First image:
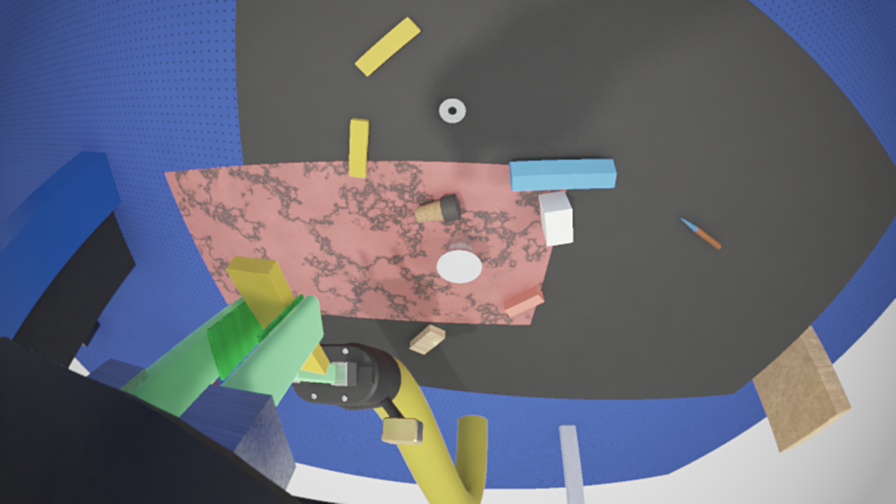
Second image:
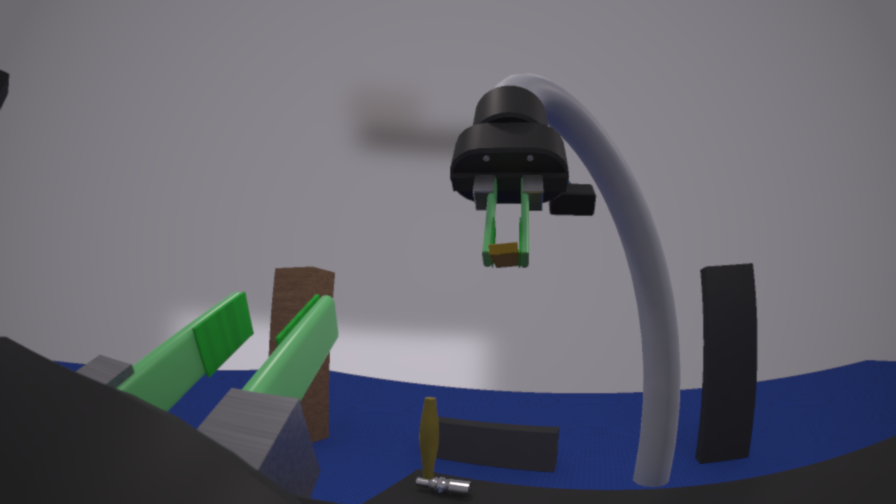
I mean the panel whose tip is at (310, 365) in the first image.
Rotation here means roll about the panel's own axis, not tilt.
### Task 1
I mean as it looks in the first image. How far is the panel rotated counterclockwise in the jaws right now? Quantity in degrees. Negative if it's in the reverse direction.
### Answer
-7
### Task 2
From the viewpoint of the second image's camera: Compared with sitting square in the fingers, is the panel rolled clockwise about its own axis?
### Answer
No
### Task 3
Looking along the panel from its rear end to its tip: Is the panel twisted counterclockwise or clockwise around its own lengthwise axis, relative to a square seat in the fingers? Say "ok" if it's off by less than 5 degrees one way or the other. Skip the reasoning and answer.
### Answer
Clockwise
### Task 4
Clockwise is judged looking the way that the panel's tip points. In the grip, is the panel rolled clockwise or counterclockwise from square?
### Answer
Clockwise
